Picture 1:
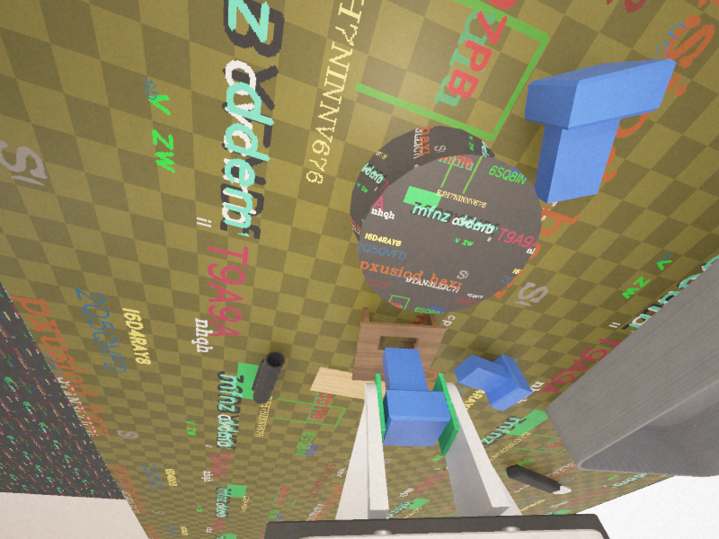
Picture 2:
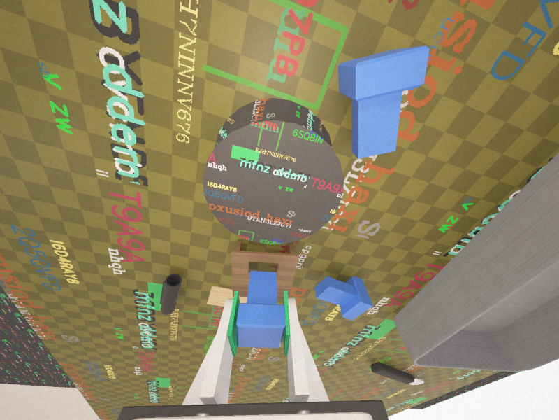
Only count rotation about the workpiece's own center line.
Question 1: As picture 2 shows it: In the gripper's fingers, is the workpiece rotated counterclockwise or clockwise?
Clockwise
